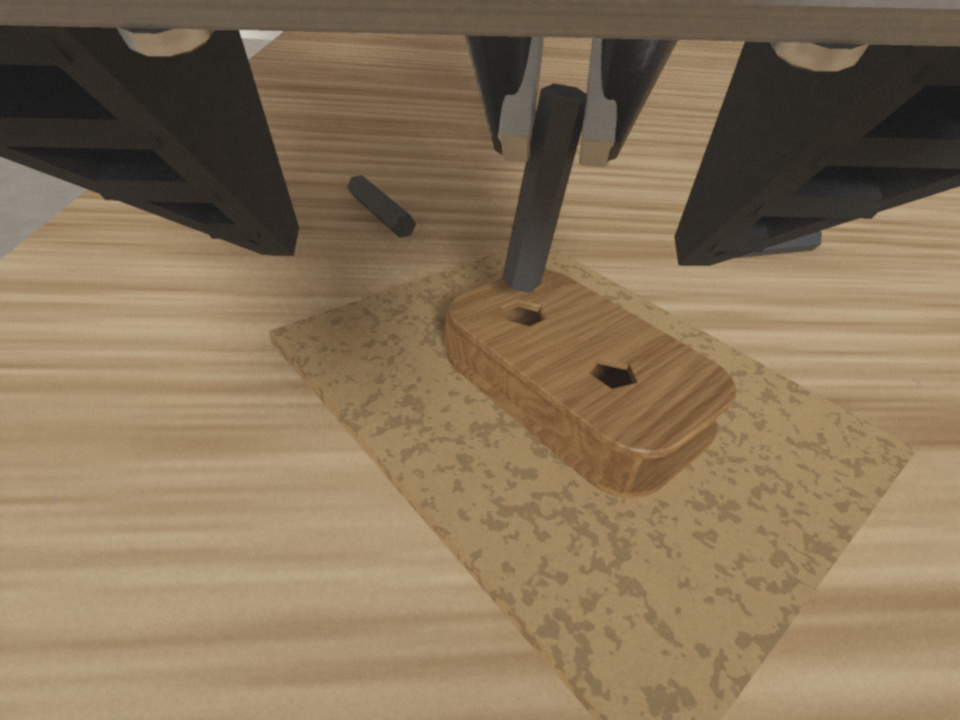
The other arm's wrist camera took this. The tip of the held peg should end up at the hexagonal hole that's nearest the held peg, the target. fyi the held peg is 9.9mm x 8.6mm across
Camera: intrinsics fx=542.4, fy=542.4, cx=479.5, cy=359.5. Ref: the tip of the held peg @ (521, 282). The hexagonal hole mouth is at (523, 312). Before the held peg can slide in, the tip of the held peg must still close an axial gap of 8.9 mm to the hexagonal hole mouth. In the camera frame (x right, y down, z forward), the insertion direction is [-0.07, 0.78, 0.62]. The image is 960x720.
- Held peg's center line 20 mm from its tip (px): (538, 209)
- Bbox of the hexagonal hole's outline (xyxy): [503, 300, 544, 324]
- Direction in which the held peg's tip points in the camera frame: [-0.14, 0.72, 0.68]
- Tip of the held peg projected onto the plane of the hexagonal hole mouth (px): (517, 311)
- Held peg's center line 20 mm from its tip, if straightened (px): (531, 205)
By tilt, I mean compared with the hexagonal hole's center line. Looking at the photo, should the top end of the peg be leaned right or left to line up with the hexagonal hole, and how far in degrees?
Left, 4°
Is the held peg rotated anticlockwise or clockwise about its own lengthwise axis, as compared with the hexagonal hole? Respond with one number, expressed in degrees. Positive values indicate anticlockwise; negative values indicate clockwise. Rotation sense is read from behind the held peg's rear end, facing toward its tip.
17
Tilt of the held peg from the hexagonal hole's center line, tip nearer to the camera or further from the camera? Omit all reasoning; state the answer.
Further
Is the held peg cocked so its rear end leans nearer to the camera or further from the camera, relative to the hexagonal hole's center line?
Nearer
